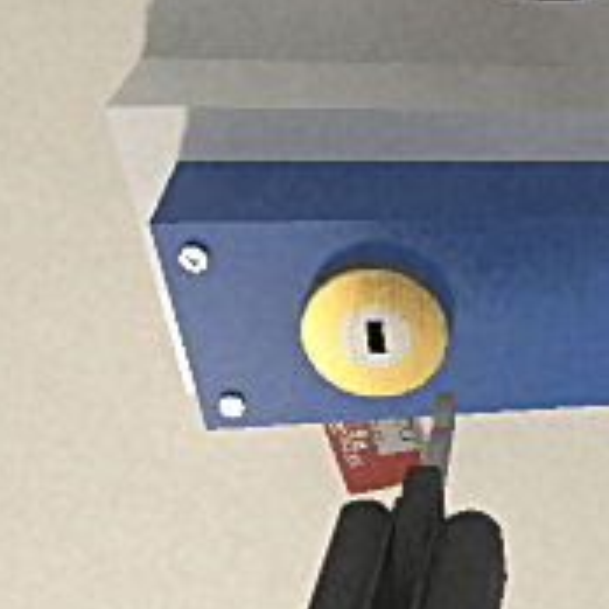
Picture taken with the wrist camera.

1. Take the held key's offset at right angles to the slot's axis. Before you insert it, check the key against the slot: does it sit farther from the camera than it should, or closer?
Farther
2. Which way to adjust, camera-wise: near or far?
Near.
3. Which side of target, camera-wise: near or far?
Far.
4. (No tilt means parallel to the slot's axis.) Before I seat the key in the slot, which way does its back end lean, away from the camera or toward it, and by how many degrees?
Away from the camera, by 6 degrees.
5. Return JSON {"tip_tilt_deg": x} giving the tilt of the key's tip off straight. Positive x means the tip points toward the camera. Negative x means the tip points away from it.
{"tip_tilt_deg": 6}
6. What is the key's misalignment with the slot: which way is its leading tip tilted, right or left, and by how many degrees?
Right, 10 degrees
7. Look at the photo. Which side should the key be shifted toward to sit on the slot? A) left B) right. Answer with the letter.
A
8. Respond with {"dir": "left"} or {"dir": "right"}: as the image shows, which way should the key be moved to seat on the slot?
{"dir": "left"}
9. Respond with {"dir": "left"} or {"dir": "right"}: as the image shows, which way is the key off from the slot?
{"dir": "right"}
